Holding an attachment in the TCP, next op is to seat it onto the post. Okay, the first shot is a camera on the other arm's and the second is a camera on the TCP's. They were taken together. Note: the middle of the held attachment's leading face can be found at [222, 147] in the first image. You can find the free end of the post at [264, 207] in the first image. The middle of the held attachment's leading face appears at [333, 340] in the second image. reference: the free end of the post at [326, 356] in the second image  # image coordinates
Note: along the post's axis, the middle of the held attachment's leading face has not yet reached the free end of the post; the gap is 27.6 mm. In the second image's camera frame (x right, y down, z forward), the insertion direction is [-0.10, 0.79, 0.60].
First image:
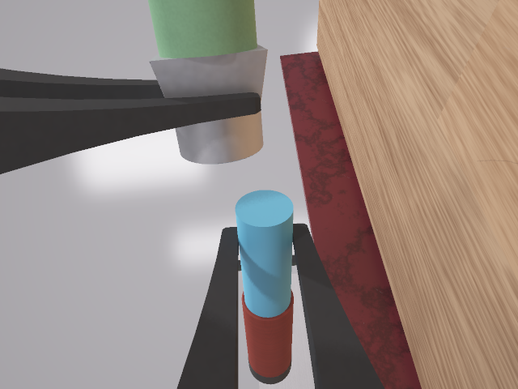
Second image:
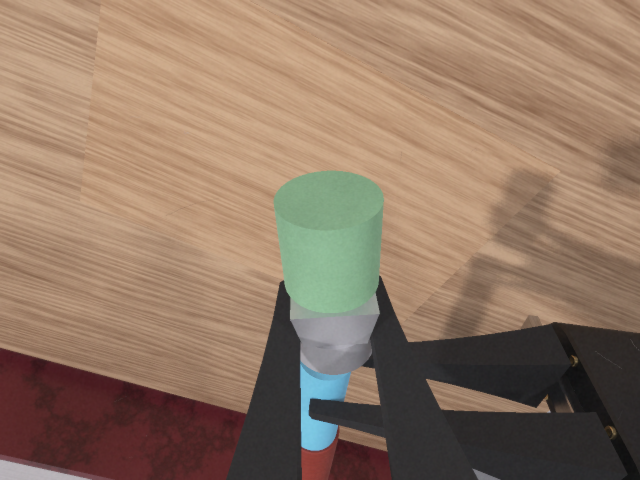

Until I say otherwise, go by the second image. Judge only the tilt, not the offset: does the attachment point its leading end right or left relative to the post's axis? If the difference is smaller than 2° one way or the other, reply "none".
Right
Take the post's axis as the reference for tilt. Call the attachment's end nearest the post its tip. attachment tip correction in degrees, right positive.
-7.9
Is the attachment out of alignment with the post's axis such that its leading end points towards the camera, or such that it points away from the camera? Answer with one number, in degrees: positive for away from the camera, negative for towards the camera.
2.5
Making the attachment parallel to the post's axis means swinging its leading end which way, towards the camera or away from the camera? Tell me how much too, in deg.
2.5° towards
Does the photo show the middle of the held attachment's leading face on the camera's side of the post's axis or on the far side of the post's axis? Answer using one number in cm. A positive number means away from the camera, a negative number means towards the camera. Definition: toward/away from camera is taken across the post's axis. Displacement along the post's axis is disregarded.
-1.4
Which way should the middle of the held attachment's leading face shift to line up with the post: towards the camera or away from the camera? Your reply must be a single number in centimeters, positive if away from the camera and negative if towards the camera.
1.4
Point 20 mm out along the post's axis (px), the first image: [262, 163]
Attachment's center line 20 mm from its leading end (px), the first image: [213, 87]
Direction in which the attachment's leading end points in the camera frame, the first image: [0.07, 0.87, 0.48]
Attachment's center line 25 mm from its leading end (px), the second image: [331, 290]
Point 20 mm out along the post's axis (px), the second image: [331, 325]
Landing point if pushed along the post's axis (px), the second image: [325, 385]
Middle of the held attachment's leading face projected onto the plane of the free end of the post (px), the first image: [229, 209]
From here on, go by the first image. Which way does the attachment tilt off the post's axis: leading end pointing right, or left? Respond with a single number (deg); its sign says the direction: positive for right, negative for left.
1.4
